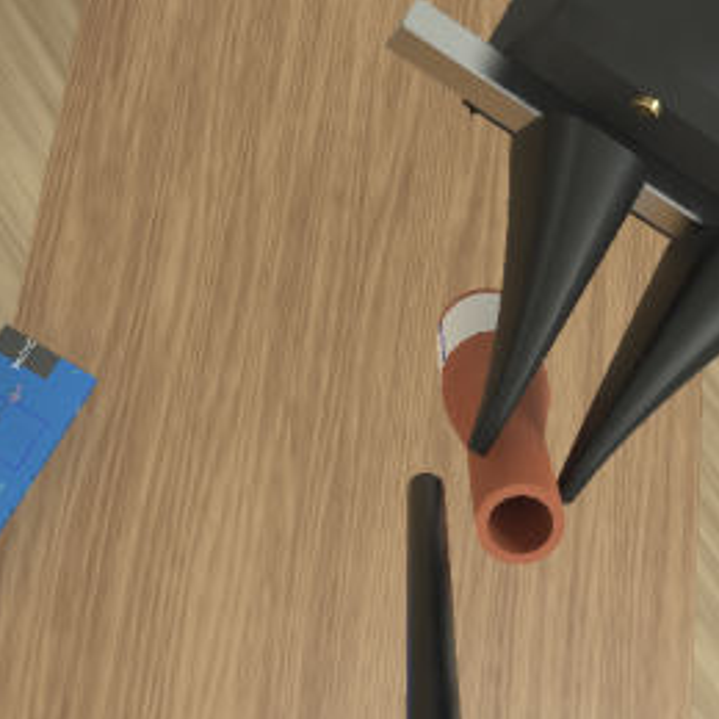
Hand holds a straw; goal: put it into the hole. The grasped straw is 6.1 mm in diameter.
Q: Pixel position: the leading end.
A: (425, 489)
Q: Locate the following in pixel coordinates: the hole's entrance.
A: (520, 525)
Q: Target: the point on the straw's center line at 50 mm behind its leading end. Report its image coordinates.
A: (430, 630)
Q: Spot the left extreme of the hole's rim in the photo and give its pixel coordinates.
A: (487, 528)
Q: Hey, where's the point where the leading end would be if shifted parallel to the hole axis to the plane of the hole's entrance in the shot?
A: (425, 478)
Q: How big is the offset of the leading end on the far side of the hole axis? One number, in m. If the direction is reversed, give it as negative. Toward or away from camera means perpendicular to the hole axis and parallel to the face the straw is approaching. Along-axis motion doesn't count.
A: -0.0105
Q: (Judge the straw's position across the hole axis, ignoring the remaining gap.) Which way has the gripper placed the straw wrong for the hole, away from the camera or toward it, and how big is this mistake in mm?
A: Toward the camera, 10.5 mm.
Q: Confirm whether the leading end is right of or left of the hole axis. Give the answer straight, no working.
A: left
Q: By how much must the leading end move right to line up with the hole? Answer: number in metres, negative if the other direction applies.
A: +0.0146
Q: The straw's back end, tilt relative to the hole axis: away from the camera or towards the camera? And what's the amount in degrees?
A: towards, 5 degrees
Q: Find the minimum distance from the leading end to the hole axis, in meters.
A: 0.0180 m
